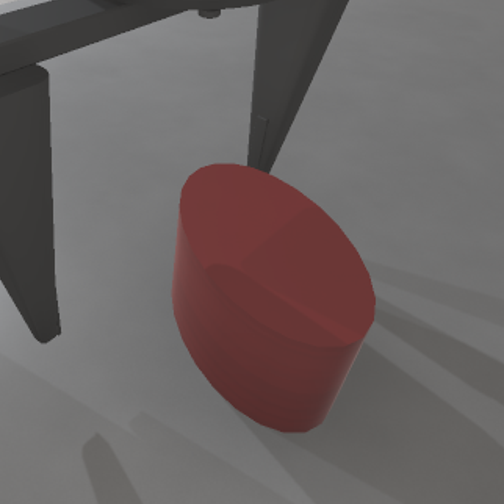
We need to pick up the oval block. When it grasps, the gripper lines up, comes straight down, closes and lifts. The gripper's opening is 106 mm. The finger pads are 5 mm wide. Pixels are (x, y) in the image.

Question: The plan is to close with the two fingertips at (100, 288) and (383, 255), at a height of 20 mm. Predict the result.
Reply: It's held firmly, and lifts cleanly.
